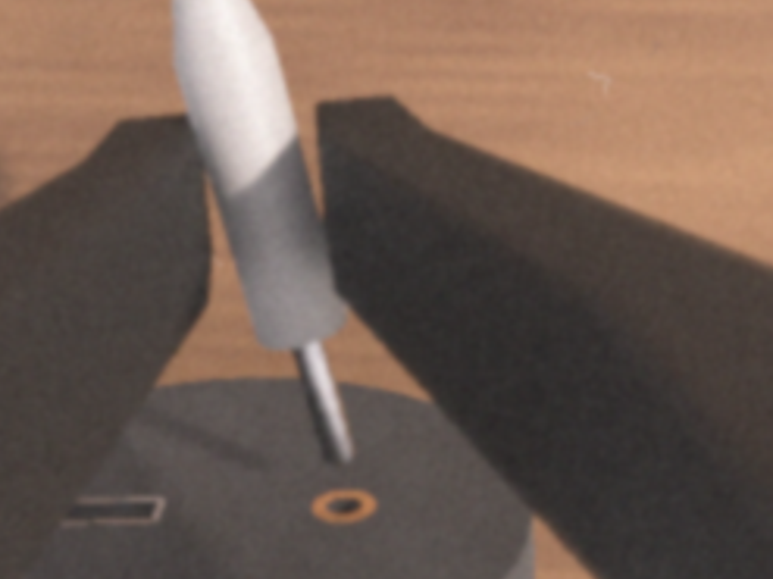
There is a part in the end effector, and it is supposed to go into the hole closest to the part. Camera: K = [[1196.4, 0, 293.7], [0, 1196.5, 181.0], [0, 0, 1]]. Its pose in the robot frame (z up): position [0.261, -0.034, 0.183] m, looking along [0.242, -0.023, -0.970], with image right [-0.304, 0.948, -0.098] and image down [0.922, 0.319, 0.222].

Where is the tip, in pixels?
(340, 459)
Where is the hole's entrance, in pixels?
(344, 505)
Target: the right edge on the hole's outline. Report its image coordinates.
(362, 504)
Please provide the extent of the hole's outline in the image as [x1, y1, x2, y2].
[325, 496, 362, 515]
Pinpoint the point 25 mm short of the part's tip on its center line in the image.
(286, 272)
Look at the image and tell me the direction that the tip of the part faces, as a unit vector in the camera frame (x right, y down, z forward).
[0.26, 0.92, 0.29]
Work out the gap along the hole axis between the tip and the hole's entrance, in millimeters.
6.0 mm
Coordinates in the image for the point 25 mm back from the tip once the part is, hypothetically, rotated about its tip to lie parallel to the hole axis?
(326, 260)
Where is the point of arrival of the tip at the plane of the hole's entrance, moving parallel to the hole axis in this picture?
(344, 505)
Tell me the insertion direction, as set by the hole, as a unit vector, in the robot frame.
[0.93, 0.38, 0.00]
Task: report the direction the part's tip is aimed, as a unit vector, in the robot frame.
[0.84, 0.53, -0.10]
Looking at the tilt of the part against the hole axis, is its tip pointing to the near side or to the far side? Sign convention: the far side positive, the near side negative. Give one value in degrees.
+5
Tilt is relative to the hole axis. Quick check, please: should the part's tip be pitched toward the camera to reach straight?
Yes
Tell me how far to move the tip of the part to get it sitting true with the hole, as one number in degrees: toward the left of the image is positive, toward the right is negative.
11°
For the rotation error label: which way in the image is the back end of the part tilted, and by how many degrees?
Left, 11°
